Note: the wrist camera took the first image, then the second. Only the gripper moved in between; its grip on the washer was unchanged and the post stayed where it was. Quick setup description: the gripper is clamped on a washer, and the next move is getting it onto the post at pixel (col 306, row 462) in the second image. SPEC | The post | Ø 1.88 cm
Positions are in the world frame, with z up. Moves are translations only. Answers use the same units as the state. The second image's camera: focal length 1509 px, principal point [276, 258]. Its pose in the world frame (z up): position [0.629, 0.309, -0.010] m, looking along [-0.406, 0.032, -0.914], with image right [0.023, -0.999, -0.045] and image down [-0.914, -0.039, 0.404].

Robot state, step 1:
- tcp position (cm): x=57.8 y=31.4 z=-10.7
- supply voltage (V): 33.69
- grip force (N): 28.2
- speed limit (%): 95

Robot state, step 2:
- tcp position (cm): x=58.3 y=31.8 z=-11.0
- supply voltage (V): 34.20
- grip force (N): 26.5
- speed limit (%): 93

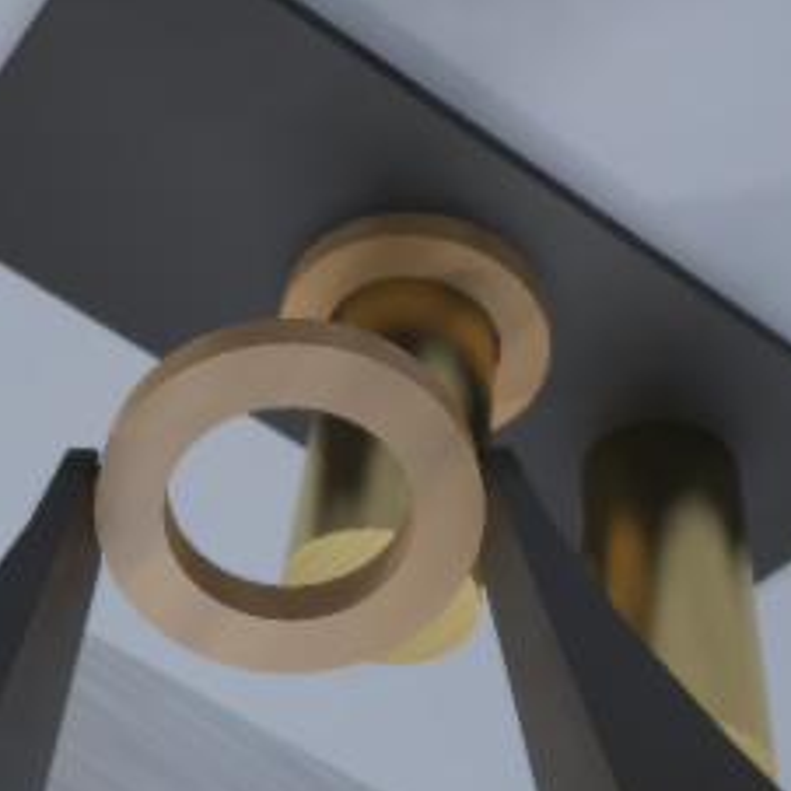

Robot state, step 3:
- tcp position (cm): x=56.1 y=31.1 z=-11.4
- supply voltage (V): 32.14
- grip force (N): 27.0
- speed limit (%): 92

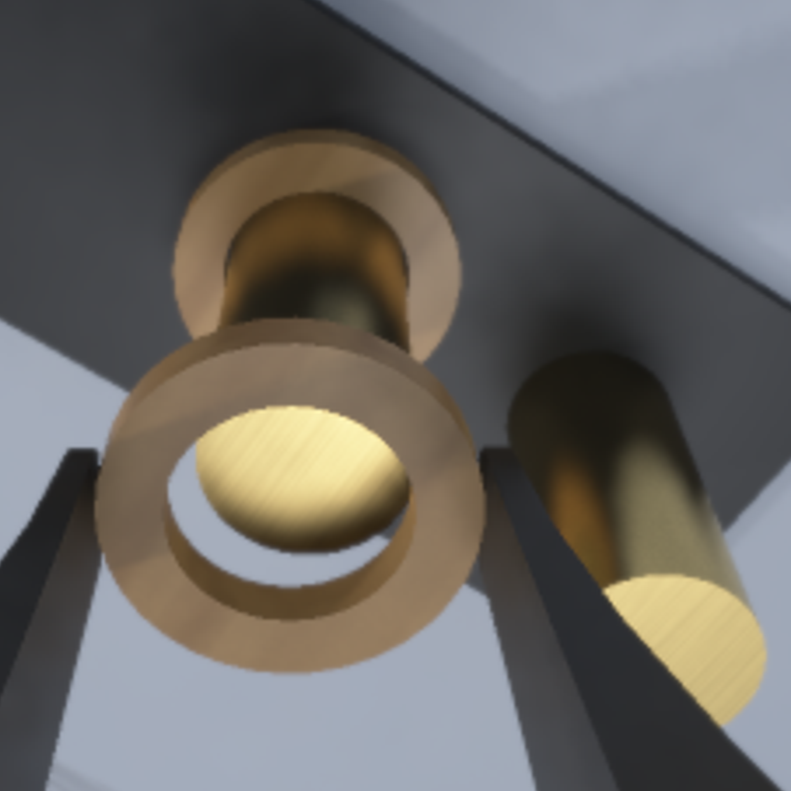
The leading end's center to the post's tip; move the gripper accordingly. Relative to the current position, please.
x=-0.1 y=-0.1 z=-0.5
